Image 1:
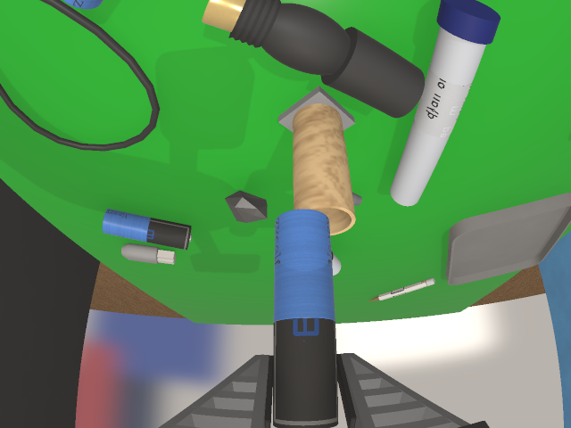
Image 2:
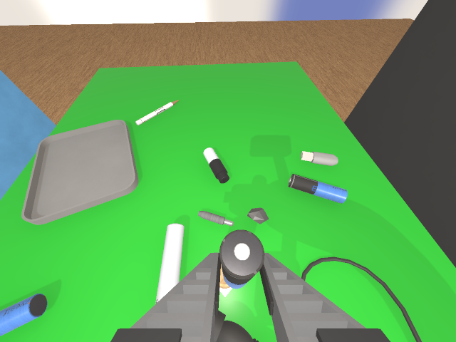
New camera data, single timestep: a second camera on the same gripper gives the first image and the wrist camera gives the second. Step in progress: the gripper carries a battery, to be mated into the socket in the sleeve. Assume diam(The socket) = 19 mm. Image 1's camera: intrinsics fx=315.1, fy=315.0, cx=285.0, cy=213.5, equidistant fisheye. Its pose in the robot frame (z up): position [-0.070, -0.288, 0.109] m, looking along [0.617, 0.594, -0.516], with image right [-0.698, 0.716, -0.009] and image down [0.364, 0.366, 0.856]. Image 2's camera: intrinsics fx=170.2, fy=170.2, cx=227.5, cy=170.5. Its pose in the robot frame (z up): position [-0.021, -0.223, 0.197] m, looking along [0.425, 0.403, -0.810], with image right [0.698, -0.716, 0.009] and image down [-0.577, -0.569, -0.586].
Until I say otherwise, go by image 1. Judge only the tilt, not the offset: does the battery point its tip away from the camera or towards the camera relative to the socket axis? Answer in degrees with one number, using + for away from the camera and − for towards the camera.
-2
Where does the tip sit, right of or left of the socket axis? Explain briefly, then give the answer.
Tip at x=302, y=221, socket at x=324, y=222
Gap along the axis ≈ 1.6 mm
Pushed straight in, it lands at x=302, y=217
Its miss has a component of 22.3 px left
Scale that way ≈ 2.9 px/mm
Offset = 22.3 / 2.9 = 7.7 mm
Answer: Left
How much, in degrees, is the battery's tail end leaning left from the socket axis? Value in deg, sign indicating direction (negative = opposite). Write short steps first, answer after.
Tip at x=302, y=221
50 mm back along its center line: x=305, y=375
If it were straight, that would be at x=303, y=375
The difference has a component of 1.2 px right
At about 3.53 px/mm, that's 1.2 / 3.53 = 0.3 mm
Its tail end leans asin(0.3 / 50) = 0° that way
Answer: 0
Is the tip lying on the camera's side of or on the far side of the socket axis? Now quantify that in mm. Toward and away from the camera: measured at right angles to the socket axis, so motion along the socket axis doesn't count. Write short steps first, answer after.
Tip at x=302, y=221, socket at x=324, y=222
Gap along the axis ≈ 1.6 mm
Pushed straight in, it lands at x=302, y=217
Its miss has a component of 5.4 px towards the camera
Scale that way ≈ 1.45 px/mm
Offset = 5.4 / 1.45 = 3.7 mm
Answer: 3.7 mm to the camera's side
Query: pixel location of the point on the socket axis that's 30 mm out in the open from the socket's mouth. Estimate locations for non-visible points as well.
x=328, y=306
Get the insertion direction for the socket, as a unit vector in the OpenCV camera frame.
[0.01, -0.86, 0.52]
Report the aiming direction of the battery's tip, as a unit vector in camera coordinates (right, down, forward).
[0.00, -0.87, 0.49]
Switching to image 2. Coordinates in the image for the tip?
x=235, y=273
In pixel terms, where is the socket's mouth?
x=224, y=268
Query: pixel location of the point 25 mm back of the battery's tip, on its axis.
x=237, y=267
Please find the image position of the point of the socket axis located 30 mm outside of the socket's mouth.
x=224, y=262
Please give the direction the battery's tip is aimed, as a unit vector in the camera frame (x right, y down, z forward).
[0.00, 0.61, 0.79]
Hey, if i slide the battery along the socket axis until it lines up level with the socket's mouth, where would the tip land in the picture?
x=235, y=273
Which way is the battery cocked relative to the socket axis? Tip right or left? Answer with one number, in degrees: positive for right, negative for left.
1
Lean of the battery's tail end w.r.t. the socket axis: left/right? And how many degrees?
1 degree left
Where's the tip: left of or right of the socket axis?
Right
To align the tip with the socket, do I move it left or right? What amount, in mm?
8.0 mm left
